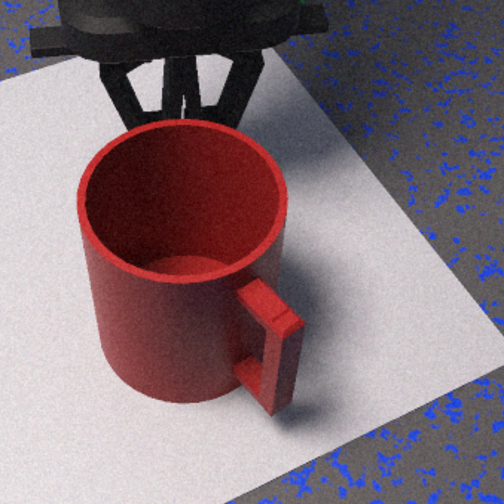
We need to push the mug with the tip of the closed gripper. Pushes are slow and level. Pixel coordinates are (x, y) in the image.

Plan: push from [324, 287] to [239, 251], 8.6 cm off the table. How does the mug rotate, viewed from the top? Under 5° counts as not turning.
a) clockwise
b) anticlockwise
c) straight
c

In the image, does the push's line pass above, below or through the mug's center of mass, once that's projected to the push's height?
Through it

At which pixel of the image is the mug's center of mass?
[192, 284]

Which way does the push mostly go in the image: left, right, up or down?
left
